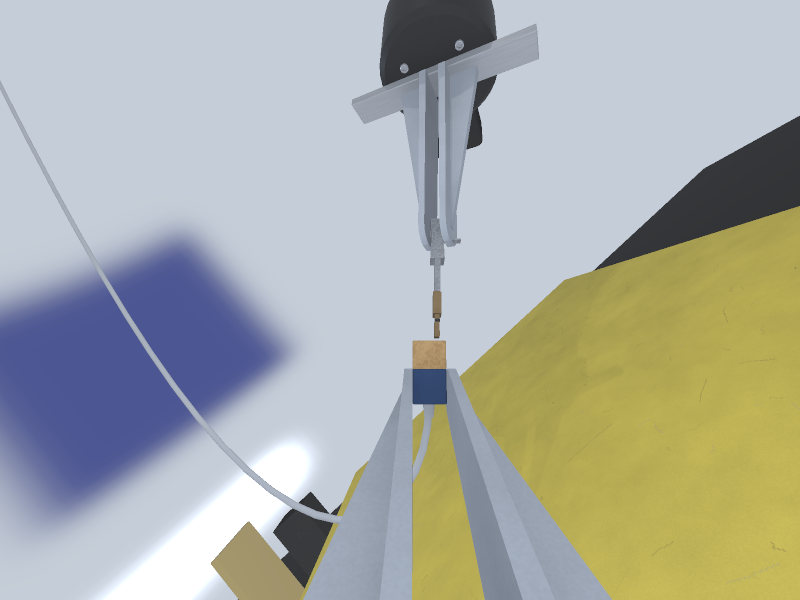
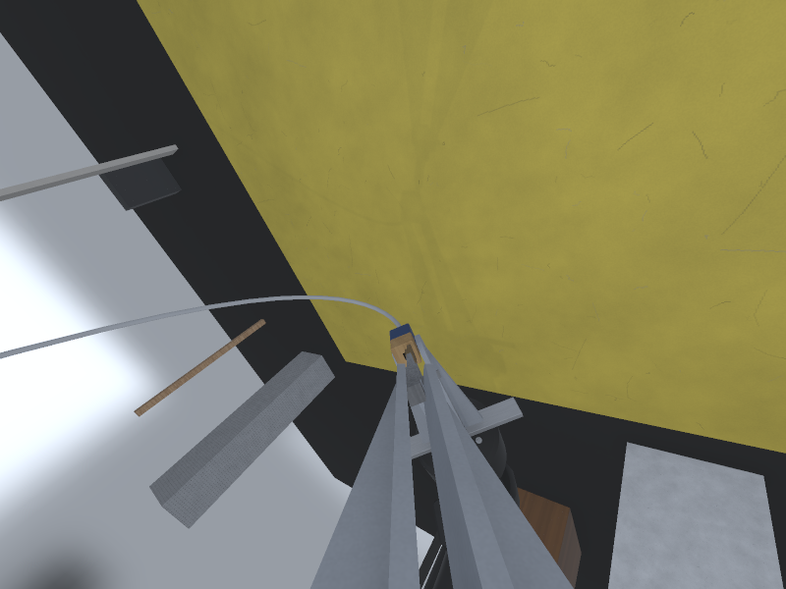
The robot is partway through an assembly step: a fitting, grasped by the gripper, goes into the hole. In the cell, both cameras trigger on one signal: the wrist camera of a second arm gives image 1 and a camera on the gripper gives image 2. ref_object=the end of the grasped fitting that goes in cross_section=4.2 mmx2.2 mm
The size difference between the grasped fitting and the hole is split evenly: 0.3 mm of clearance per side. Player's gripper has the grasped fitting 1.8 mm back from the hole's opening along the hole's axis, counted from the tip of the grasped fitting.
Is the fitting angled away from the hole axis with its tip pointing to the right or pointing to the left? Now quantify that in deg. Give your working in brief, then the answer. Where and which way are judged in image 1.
Tip at [436, 337]
50 mm back along its center line: [437, 237]
If it were straight, that would be at [435, 227]
The difference has a component of 1.8 px to the right
At about 2.12 px/mm, that's 1.8 / 2.12 = 0.8 mm
Its back end leans asin(0.8 / 50) = 1° that way, so its tip points to the left
=> 1° left
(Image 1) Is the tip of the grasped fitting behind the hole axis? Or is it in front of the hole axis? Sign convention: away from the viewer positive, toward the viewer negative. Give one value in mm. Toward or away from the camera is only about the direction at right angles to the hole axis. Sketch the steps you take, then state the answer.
Image 1: tip at [436, 337], hole at [428, 341]
Image 2: tip at [409, 347], hole at [406, 356]
Let g be the gap along the axis, d the offset away from image 1's camera, and s the offset to the right in image 1
s ≈ 3.6 mm
In image 1 it looks 1.6 mm out along the axis: 1.0 g - 0.04 d = 1.6
In image 2 it looks -4.1 mm out along the axis: 0.5 g - 0.85 d - 0.17 s = -4.1
Solving: g = 1.8 mm, d = 5.2 mm
=> 5.2
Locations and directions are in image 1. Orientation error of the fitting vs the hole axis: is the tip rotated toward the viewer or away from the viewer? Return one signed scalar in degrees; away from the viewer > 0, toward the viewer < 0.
-12
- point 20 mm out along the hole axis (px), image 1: [428, 294]
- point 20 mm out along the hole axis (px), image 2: [409, 376]
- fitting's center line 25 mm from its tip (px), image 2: [411, 363]
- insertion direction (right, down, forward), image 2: [-0.07, -0.33, 0.94]
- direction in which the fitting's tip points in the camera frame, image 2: [-0.02, -0.14, 0.99]
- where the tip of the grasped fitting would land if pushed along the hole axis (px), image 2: [409, 346]
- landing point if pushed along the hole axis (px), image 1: [436, 341]
